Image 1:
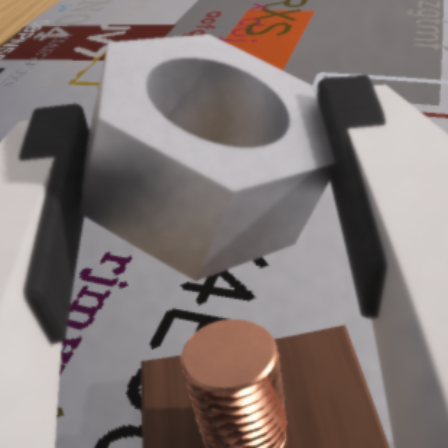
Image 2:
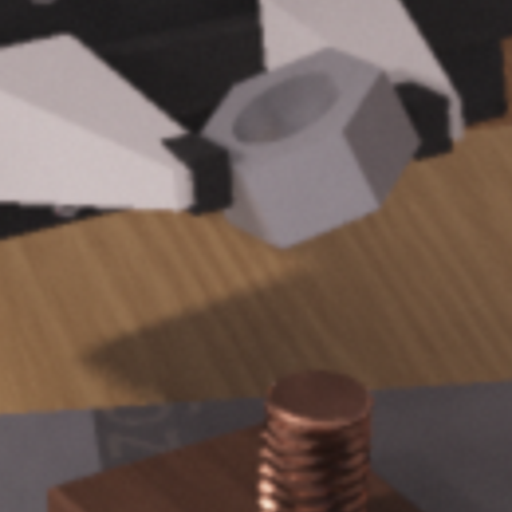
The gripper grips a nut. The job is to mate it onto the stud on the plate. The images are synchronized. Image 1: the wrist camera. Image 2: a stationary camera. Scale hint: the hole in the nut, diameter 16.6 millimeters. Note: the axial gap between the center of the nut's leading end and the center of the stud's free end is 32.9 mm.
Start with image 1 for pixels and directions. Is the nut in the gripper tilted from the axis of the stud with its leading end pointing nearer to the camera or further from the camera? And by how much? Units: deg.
12.1 degrees further
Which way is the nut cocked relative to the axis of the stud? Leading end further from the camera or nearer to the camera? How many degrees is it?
12.1 degrees further
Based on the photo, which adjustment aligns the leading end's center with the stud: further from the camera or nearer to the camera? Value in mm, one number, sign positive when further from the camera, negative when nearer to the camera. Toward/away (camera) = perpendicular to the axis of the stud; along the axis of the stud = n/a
1.9
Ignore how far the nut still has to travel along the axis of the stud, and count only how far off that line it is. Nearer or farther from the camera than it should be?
nearer
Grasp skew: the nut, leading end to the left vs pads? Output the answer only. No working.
yes
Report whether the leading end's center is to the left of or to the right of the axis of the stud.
left
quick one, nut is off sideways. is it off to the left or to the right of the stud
to the left
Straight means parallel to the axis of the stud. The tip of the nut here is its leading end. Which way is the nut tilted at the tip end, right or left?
Left
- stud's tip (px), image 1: [228, 351]
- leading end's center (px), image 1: [187, 188]
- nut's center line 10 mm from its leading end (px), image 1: [210, 124]
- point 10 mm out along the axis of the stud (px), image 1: [219, 308]
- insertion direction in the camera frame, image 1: [0.13, 0.85, 0.50]
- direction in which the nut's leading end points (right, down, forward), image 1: [-0.30, 0.75, 0.59]
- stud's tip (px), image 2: [319, 395]
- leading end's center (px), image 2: [325, 184]
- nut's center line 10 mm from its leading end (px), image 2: [296, 128]
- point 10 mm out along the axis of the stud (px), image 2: [321, 334]
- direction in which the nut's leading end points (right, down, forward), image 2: [0.38, 0.82, 0.43]
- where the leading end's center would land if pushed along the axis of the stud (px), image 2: [317, 388]
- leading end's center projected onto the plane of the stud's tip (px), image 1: [223, 361]
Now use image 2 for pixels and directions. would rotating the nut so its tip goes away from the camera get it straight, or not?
no
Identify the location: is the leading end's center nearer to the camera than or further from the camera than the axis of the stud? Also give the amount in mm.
2.1 mm further
